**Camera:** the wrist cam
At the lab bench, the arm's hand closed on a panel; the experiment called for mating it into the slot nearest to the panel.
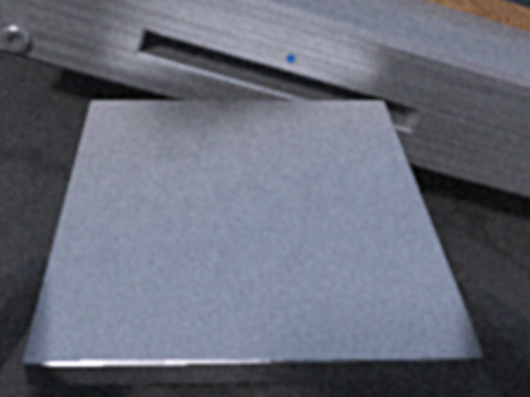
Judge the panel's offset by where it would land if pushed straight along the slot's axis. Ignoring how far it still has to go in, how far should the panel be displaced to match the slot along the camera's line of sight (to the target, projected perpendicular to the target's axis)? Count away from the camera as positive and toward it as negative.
-3.2 mm
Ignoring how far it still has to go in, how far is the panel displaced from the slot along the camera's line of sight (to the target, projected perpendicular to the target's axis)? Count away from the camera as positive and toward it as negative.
+3.2 mm
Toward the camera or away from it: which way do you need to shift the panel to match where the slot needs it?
Toward
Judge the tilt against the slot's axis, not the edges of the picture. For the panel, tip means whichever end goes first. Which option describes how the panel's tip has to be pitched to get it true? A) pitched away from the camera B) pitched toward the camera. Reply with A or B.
A
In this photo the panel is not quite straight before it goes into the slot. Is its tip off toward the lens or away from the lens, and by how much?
Toward the lens, 3°
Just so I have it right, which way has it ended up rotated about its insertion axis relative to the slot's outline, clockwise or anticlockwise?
Anticlockwise
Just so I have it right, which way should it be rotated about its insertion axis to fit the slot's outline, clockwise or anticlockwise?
Clockwise
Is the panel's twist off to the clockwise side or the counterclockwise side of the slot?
counterclockwise
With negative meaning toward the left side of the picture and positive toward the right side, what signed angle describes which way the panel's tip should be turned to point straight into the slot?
+3°
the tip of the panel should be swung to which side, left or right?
right
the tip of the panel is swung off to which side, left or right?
left
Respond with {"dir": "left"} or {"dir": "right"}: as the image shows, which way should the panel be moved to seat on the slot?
{"dir": "right"}
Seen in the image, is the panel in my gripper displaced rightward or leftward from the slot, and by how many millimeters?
Leftward, 9.5 mm
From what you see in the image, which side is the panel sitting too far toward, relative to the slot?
The left
